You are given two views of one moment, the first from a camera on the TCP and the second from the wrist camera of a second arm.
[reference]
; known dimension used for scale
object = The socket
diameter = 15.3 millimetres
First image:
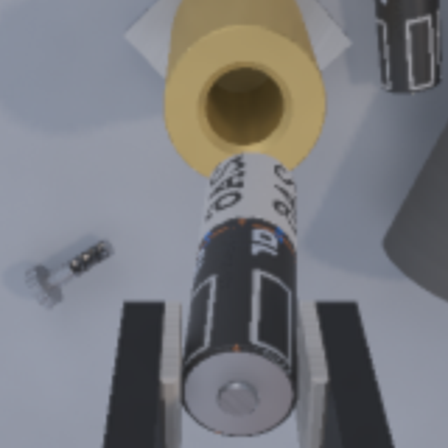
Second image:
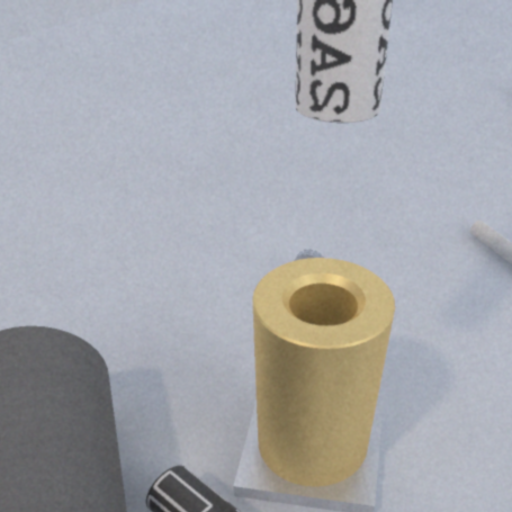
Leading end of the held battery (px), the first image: (251, 192)
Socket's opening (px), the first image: (244, 110)
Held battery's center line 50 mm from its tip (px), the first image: (238, 395)
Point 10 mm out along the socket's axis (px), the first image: (246, 128)
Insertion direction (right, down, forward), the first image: [0.00, -0.57, 0.82]
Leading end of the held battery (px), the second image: (337, 110)
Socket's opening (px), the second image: (323, 298)
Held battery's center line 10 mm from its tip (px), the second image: (342, 40)
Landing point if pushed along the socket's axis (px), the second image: (323, 297)
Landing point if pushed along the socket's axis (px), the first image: (243, 112)
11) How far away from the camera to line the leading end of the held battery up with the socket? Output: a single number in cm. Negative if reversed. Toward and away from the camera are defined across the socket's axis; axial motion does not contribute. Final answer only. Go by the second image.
-0.05
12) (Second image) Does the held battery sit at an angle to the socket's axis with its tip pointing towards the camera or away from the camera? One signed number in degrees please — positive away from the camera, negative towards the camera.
-6
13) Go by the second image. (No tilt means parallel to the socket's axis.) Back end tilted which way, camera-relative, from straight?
Away from the camera.
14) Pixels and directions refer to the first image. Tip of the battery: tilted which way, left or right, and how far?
4° to the right
